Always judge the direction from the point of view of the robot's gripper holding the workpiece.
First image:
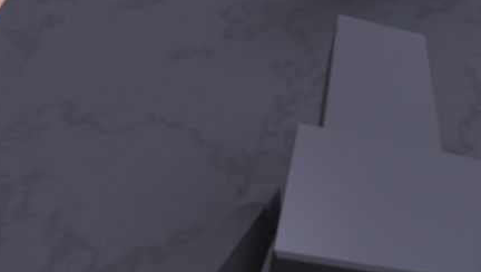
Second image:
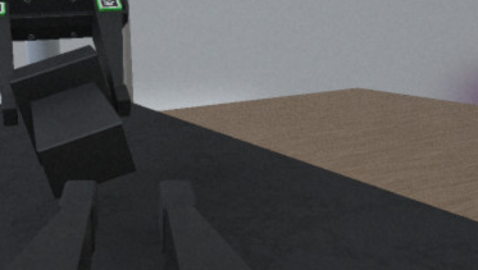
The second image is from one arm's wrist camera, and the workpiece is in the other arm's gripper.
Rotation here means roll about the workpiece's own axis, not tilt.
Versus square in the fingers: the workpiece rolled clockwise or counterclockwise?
clockwise
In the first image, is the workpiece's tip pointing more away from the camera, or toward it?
away
